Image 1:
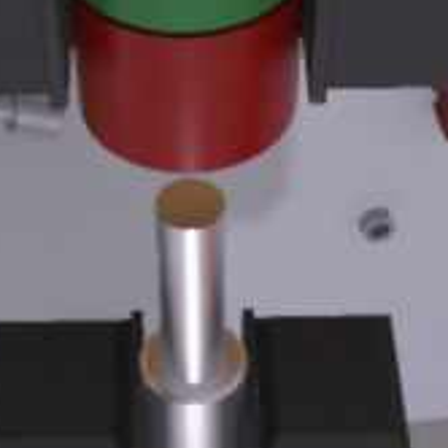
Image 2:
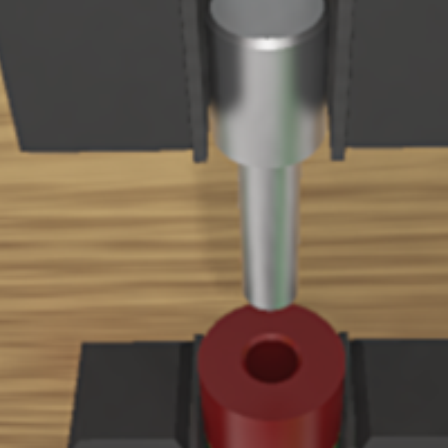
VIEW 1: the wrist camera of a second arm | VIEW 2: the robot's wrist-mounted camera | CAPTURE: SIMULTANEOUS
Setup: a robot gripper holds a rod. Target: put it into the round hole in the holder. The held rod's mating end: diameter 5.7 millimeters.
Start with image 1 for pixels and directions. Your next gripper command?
It's lined up and straight, so push it straight in.
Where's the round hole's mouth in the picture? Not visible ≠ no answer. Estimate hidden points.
(188, 94)
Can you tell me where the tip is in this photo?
(190, 203)
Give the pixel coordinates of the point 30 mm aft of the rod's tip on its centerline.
(194, 412)
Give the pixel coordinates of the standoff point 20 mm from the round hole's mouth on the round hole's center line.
(191, 268)
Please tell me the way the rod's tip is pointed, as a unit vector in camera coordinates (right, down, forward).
[-0.02, -0.68, -0.73]
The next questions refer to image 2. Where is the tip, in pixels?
(270, 287)
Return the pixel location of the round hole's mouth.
(271, 358)
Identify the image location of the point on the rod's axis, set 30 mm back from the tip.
(267, 48)
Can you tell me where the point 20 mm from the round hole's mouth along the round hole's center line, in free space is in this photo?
(269, 233)
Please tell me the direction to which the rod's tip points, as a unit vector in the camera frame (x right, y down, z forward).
[0.02, 0.68, 0.73]
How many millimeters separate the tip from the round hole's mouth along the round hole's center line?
11.9 mm
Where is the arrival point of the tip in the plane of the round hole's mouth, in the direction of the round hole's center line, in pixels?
(271, 358)
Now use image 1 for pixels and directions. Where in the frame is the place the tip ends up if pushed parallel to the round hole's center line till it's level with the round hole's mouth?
(188, 94)
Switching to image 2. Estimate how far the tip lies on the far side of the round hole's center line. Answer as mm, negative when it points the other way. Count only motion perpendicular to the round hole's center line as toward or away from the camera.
0.0
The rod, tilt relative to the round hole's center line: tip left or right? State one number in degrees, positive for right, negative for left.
0
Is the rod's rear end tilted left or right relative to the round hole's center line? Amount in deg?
0 degrees
